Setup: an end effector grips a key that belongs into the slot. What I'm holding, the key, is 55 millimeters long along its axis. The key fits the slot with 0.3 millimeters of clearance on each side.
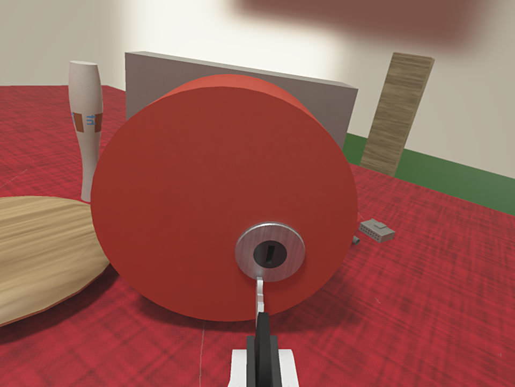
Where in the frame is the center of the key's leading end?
(259,279)
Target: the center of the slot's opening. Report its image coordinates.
(270,254)
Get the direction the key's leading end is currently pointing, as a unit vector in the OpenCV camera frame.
[-0.01, -0.39, 0.92]
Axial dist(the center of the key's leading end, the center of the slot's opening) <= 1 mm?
Yes
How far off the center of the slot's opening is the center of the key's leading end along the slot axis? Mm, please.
0.7 mm
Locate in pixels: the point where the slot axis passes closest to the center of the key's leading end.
(270,255)
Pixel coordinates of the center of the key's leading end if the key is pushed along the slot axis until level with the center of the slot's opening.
(259,278)
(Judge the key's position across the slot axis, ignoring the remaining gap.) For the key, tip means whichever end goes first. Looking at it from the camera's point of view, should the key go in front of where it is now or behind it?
front
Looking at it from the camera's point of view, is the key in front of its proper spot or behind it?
behind
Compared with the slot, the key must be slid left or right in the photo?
Right
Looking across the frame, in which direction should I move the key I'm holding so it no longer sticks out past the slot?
To the right.
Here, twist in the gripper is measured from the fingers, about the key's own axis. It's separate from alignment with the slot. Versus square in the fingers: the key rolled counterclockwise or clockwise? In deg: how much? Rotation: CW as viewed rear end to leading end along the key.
4° clockwise
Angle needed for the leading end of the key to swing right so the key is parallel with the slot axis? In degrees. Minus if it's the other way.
-1
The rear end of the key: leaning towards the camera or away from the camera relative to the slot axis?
Towards
